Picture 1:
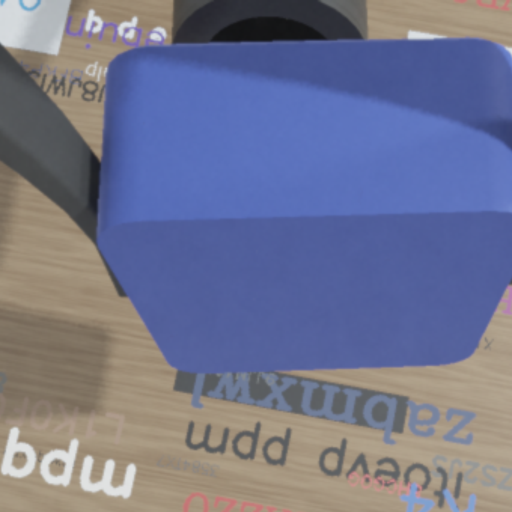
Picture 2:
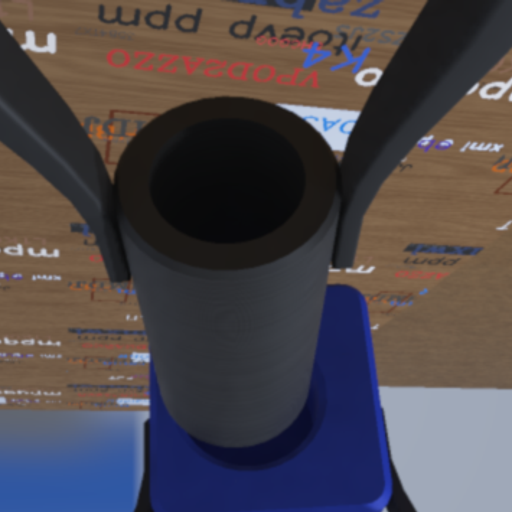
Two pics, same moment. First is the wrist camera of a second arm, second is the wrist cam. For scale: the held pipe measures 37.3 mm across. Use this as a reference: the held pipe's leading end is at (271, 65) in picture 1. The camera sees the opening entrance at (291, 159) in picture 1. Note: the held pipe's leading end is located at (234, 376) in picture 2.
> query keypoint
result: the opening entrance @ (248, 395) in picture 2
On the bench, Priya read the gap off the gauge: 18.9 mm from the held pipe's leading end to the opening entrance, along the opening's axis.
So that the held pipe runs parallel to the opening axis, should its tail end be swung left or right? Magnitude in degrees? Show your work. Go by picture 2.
Tip at (234, 376)
50 mm back along its center line: (230, 266)
If it were straight, that would be at (227, 272)
The difference has a component of 3.2 px right
At about 5.26 px/mm, that's 3.2 / 5.26 = 0.6 mm
Its tail end leans asin(0.6 / 50) = 1° that way, so its tip points left
So: left, 1 deg
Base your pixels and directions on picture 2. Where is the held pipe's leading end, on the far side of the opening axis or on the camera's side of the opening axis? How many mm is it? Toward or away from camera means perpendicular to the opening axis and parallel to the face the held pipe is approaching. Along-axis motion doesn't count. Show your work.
Picture 2: tip at (234, 376), opening at (248, 395)
Picture 1: tip at (271, 65), opening at (291, 159)
Let g be the gap along the axis, d the offset away from picture 2's camera, and s the offset to the right in picture 2
s ≈ -3.3 mm
In picture 2 it looks 4.8 mm out along the axis: 0.37 g + 0.93 d + 0.02 s = 4.8
In picture 1 it looks 17.1 mm out along the axis: 0.85 g - 0.53 d + 0.02 s = 17.1
Solving: g = 18.8 mm, d = -2.2 mm
So: camera's side, 2.2 mm
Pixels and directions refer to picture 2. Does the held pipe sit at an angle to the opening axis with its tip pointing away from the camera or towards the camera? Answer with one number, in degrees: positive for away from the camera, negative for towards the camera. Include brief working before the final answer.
Tip at (234, 376)
50 mm back along its center line: (230, 266)
If it were straight, that would be at (227, 272)
The difference has a component of 6.4 px away from the camera
At about 4.54 px/mm, that's 6.4 / 4.54 = 1.4 mm
Its tail end leans asin(1.4 / 50) = 2° that way, so its tip points towards the camera
So: -2
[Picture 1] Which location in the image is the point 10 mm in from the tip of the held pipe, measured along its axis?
(271, 23)
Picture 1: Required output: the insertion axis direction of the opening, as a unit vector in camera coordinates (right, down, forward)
[0.04, 0.95, -0.30]
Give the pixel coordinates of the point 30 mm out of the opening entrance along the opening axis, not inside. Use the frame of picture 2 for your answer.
(246, 347)
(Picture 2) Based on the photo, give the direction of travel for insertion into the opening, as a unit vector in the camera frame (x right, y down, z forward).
[0.02, 0.41, 0.91]
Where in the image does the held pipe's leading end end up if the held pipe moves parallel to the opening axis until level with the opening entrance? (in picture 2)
(236, 403)
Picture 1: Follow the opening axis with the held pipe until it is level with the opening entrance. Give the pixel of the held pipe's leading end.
(272, 152)
